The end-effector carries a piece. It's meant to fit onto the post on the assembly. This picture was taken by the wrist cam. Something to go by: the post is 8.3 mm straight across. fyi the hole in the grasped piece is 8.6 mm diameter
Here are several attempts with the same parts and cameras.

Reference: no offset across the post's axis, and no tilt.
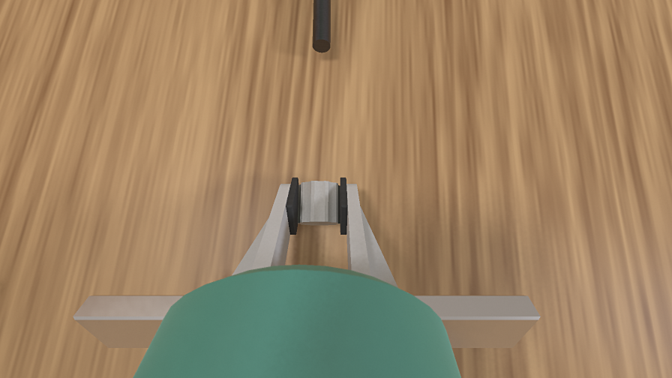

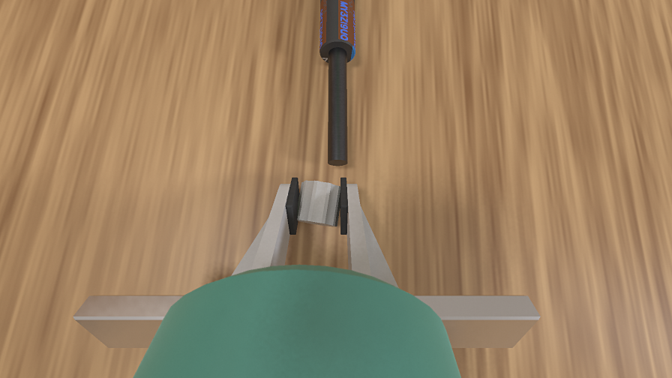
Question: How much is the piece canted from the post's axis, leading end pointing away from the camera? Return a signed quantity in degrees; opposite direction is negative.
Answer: -2
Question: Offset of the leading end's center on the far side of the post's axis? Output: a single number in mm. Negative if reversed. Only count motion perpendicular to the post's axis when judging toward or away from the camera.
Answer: 0
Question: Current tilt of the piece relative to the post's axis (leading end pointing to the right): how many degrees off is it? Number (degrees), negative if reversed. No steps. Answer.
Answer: 9
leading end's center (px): (322, 185)

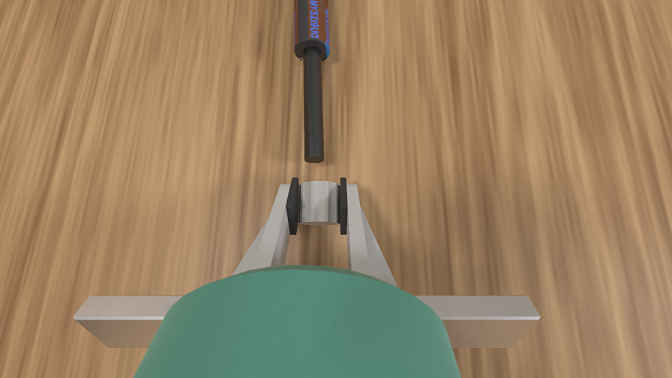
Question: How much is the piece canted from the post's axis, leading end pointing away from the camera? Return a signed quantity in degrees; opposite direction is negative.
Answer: -1
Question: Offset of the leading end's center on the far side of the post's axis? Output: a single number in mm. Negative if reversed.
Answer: 0
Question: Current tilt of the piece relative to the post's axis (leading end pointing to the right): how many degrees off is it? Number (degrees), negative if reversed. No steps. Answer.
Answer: 2
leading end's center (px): (319, 185)

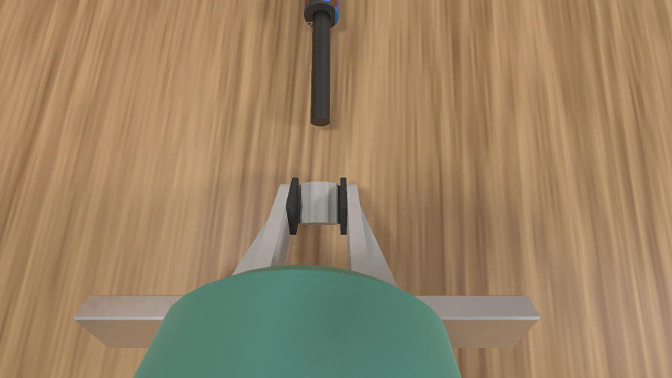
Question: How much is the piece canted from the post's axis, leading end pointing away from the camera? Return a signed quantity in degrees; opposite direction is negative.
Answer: 0
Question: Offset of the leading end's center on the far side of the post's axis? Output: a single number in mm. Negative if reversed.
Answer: 0
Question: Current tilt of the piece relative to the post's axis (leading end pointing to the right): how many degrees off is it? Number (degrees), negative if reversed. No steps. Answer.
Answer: 0
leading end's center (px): (319, 185)

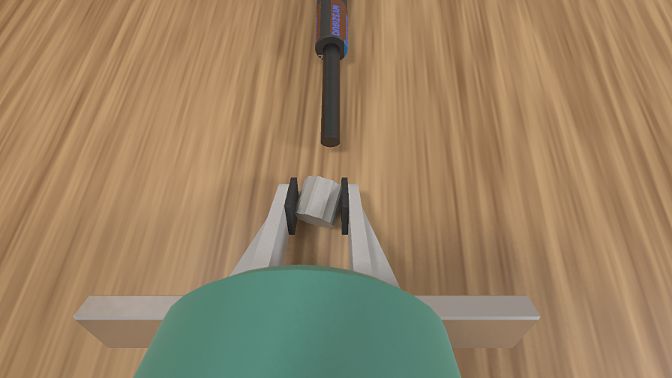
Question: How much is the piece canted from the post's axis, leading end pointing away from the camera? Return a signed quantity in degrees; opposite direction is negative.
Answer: -1
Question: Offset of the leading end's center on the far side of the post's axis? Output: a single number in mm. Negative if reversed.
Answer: 1
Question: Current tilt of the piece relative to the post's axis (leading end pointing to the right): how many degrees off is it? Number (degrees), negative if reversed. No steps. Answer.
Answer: 16
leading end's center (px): (324, 185)
